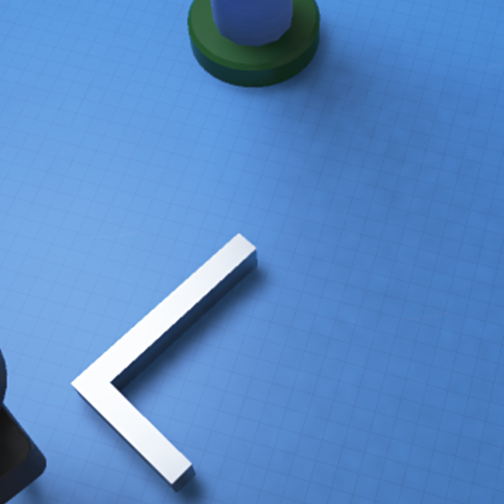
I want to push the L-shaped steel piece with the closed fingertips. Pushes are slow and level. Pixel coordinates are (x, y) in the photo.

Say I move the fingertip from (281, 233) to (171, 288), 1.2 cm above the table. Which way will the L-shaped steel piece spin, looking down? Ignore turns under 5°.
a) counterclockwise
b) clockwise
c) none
a
